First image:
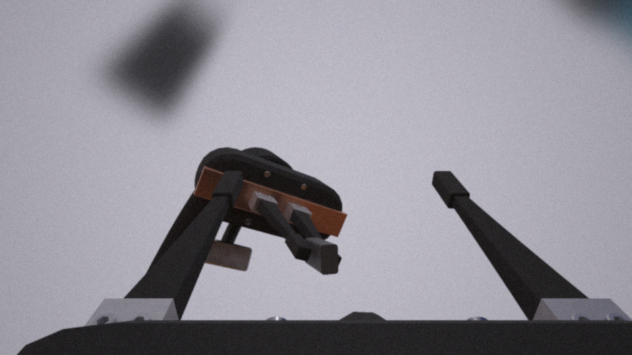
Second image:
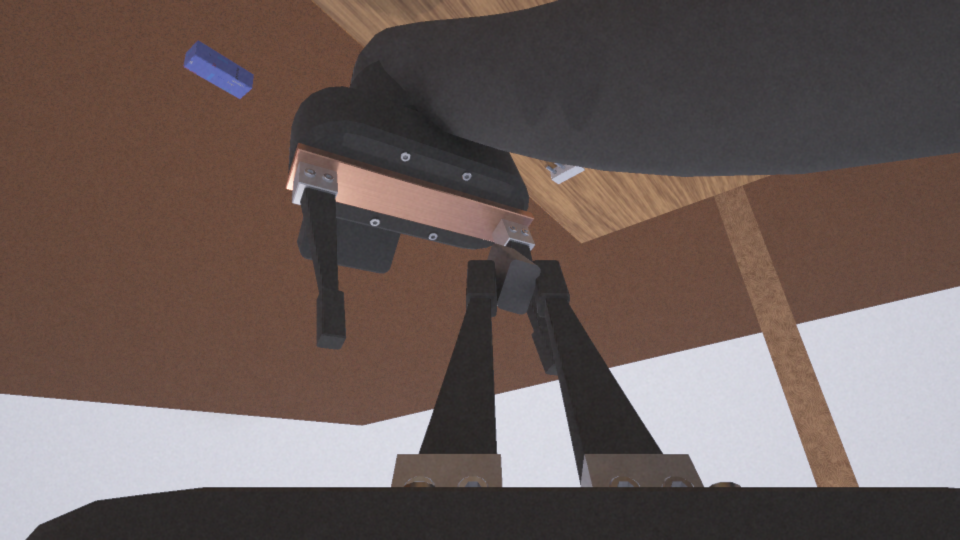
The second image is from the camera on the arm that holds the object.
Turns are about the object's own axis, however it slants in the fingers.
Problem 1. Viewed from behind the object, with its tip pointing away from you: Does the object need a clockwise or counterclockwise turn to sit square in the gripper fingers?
Counterclockwise

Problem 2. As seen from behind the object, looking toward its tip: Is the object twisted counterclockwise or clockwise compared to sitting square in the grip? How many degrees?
18.2° clockwise

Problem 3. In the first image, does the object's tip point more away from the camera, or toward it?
Toward

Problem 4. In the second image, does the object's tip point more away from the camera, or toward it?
Away
